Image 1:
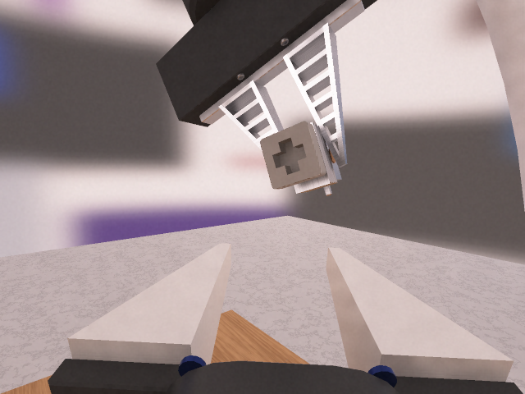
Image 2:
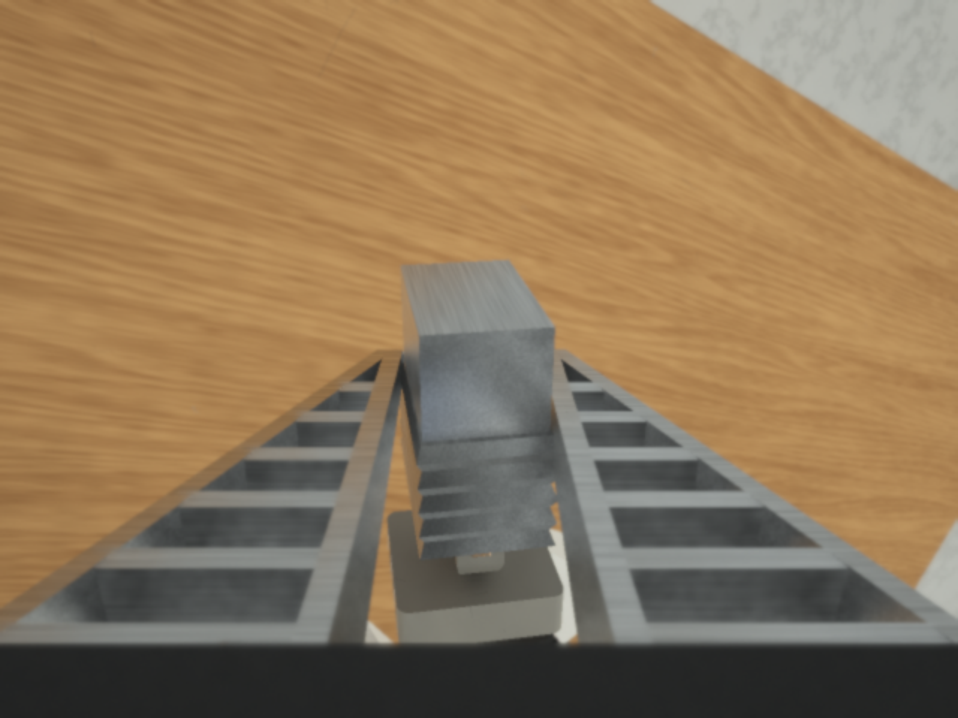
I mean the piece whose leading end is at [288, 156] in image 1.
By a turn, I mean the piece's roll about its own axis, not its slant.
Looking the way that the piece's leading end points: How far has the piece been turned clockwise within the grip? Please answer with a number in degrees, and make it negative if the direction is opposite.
-9
